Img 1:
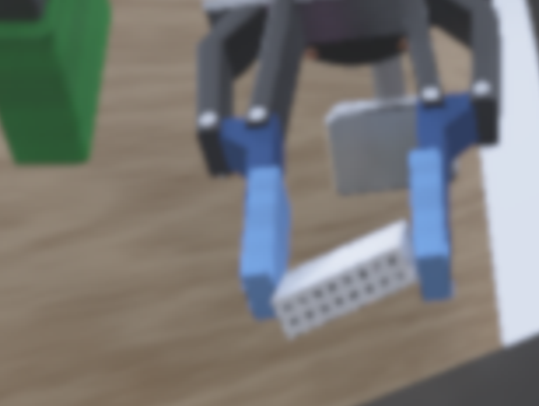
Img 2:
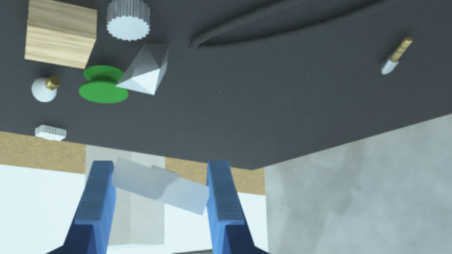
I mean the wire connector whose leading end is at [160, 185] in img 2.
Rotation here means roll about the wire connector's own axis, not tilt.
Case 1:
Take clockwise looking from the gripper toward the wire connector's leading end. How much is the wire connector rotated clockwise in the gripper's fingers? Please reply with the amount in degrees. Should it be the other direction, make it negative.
18.2
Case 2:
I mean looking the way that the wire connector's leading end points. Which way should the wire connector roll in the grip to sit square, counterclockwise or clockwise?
counterclockwise
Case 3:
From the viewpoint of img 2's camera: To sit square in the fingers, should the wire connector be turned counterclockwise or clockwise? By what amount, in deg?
18.2° counterclockwise
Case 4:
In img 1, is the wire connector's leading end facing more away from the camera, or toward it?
toward
